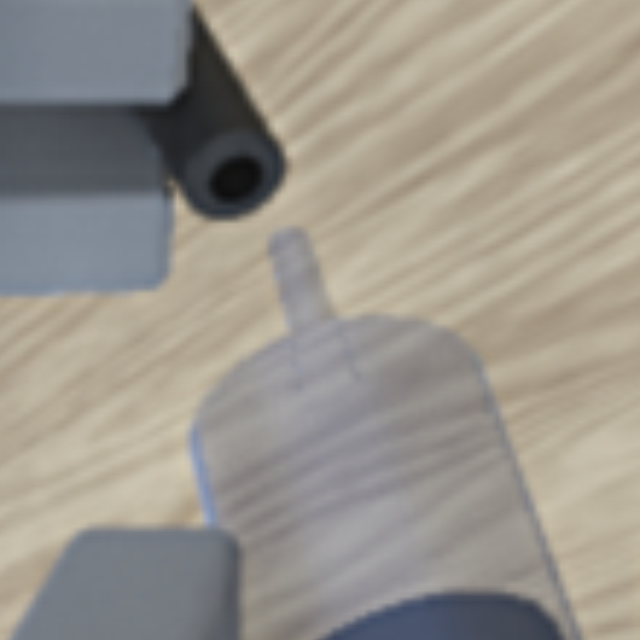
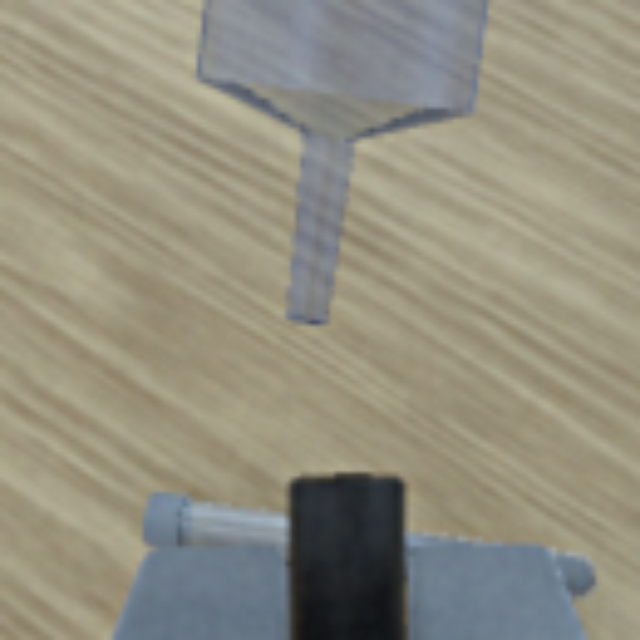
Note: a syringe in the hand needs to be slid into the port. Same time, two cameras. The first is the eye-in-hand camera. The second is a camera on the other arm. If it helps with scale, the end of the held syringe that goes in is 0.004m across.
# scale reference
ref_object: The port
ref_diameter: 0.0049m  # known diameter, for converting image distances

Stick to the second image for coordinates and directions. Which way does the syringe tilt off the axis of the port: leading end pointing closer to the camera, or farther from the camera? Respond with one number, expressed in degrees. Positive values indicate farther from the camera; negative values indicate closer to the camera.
+7
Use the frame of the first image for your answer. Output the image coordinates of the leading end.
[287, 241]
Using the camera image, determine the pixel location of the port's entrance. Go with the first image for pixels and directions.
[236, 179]
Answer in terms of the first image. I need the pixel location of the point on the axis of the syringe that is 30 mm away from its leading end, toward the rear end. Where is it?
[385, 571]
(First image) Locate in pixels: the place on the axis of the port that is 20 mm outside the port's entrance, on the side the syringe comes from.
[326, 338]
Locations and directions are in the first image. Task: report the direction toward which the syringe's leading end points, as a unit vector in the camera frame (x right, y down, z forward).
[-0.27, -0.69, 0.67]
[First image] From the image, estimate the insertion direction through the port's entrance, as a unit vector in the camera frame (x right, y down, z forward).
[-0.41, -0.58, 0.71]
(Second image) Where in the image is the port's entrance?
[346, 477]
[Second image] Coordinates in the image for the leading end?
[306, 321]
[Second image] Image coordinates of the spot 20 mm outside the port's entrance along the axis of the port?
[344, 216]
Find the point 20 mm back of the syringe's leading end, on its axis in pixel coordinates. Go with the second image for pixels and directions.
[339, 58]
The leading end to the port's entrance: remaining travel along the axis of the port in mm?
12.0 mm
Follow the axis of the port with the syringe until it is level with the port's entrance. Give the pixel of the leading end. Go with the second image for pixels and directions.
[308, 478]
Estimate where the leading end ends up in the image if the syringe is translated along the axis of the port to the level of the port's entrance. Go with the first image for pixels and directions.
[235, 150]
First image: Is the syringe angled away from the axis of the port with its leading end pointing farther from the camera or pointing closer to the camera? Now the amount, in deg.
closer, 4°
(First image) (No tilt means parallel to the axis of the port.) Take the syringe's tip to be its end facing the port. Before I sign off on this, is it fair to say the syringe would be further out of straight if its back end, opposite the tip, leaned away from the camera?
Yes
